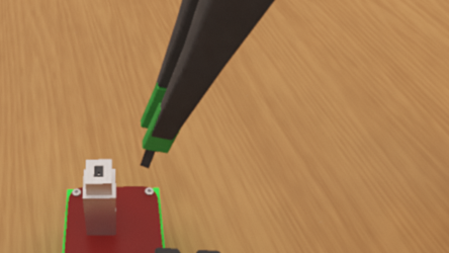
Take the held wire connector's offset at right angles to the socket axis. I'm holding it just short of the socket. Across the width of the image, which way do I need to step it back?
To the left.
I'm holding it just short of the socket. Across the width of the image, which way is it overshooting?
To the right.
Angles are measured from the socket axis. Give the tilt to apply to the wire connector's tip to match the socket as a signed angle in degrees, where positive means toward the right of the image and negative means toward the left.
+11.5°
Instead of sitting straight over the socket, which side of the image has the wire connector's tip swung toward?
Left
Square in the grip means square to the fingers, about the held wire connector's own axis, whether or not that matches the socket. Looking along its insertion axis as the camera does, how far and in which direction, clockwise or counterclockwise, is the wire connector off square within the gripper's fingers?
It's 19.7° clockwise off square in the fingers.
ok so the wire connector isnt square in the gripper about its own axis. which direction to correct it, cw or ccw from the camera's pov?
ccw
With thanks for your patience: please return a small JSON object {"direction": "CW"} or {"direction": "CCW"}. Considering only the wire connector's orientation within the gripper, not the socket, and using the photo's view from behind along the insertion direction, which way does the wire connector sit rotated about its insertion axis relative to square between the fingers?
{"direction": "CW"}
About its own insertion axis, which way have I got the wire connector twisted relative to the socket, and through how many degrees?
Clockwise, through 19.7 degrees.
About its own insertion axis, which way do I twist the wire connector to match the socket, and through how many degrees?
Counterclockwise, through 19.7 degrees.
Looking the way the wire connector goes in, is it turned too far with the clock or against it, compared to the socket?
With it
